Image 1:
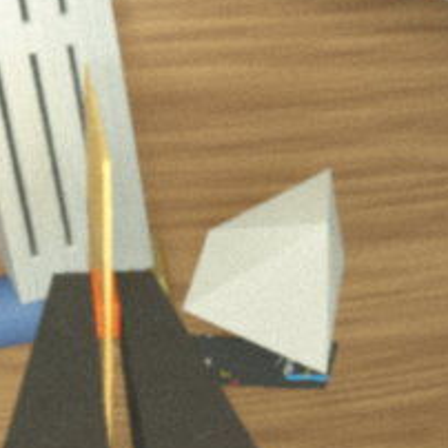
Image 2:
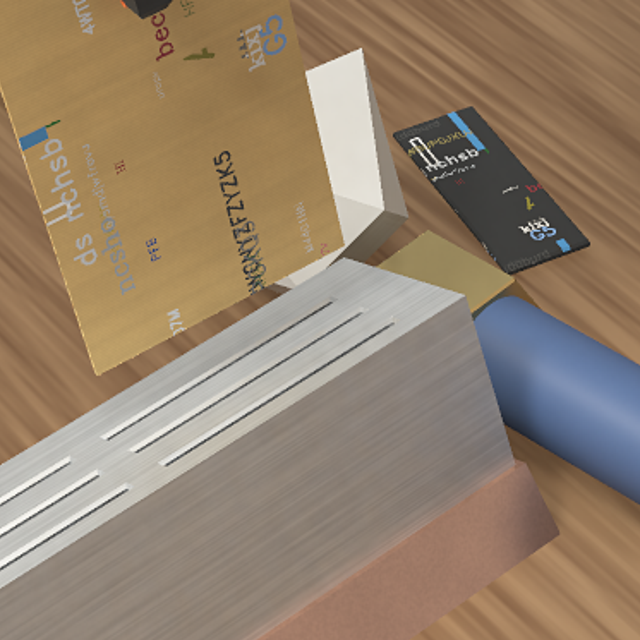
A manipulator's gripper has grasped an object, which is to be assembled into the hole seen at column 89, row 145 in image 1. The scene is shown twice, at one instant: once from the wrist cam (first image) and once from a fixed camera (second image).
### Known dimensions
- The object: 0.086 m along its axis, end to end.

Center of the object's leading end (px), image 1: [87, 170]
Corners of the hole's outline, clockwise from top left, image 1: [68, 49], [74, 48], [108, 235], [102, 236]
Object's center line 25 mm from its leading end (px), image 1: [92, 202]
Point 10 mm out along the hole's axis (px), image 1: [100, 156]
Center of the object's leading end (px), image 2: [222, 309]
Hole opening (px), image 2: [221, 366]
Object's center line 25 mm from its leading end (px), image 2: [192, 201]
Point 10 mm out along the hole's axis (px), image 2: [205, 320]
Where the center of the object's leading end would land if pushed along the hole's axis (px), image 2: [242, 366]
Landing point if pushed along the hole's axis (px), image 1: [74, 156]

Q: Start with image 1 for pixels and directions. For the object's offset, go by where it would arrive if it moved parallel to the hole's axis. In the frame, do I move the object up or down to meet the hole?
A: up

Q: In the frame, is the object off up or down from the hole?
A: down

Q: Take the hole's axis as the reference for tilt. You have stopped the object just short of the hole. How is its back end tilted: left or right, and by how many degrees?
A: Left, 14°

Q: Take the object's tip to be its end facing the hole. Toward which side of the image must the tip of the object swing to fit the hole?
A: Left

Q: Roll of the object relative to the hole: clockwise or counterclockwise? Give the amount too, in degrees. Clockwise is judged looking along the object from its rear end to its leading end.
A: 9° clockwise
